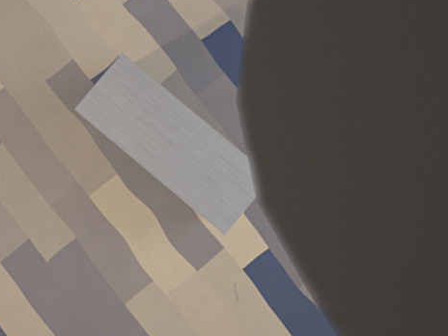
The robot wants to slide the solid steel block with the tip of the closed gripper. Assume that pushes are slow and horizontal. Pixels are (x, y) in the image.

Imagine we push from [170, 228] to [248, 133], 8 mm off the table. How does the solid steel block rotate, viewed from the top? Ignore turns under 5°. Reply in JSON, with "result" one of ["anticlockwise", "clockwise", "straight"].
{"result": "anticlockwise"}

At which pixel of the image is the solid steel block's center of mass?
[174, 140]

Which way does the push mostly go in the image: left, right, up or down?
up
